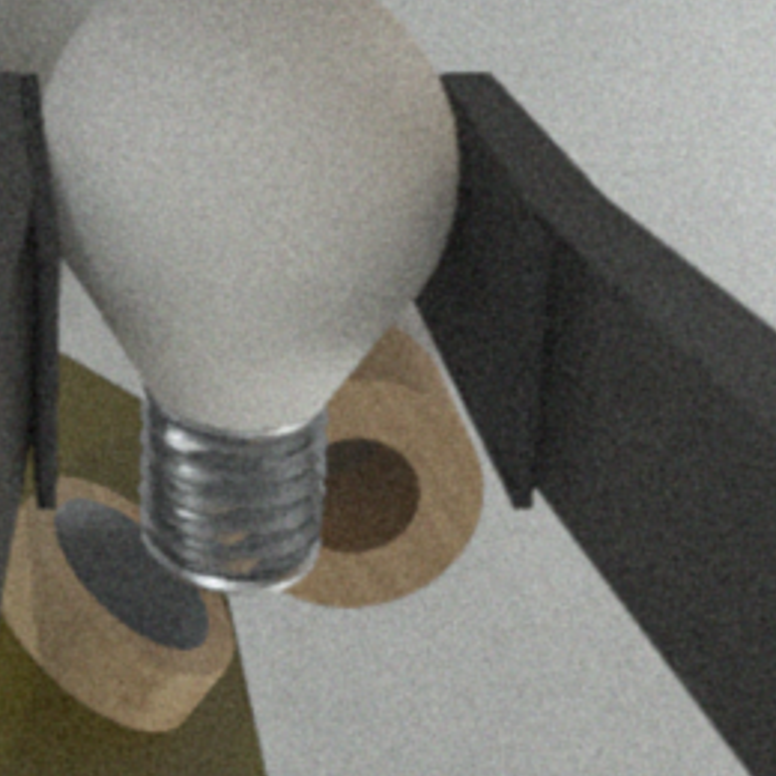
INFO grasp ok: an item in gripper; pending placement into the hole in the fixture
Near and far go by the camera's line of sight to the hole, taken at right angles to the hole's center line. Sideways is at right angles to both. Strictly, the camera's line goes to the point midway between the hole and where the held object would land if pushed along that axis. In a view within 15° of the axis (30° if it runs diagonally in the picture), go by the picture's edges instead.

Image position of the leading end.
[229, 541]
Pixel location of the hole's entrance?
[131, 571]
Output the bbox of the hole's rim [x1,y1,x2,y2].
[54, 498, 209, 650]
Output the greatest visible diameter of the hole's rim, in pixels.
198 px
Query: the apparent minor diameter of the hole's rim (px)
87 px
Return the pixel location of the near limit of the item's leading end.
[206, 590]
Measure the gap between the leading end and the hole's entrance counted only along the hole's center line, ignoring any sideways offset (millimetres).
8.1 mm
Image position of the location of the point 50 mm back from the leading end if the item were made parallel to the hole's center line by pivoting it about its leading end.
[556, 122]
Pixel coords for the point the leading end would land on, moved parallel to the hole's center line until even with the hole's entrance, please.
[179, 604]
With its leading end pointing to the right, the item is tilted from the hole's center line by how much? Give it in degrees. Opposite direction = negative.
29
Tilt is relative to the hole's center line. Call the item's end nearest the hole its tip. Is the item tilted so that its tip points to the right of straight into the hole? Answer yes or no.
yes
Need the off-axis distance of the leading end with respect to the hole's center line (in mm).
5.4 mm
